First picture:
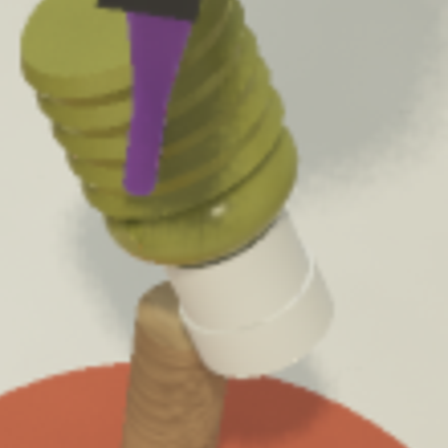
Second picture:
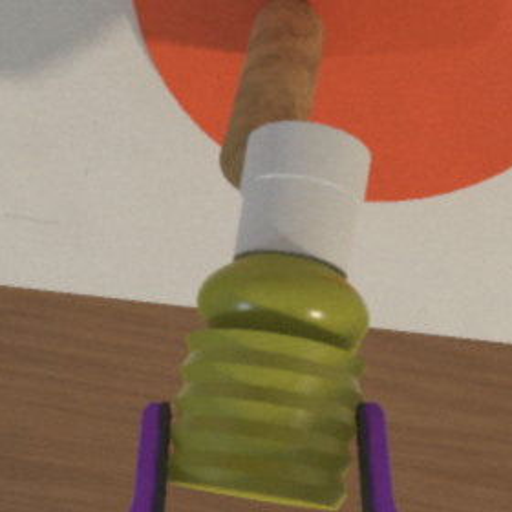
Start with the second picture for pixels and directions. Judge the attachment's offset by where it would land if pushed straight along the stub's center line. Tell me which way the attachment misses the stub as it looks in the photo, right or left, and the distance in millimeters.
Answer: Right, 7.9 millimeters

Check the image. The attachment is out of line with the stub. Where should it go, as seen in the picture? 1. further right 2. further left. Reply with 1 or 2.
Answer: 2

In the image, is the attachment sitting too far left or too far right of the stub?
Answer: Right

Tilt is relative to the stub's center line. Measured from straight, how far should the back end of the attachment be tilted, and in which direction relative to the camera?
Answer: 26.9°, toward the camera

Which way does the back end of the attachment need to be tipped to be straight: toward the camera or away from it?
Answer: The back end needs to be tipped toward the camera.

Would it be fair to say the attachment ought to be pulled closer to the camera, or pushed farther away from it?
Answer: pushed

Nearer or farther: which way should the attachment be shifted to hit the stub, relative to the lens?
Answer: Farther

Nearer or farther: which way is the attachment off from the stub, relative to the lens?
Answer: Nearer
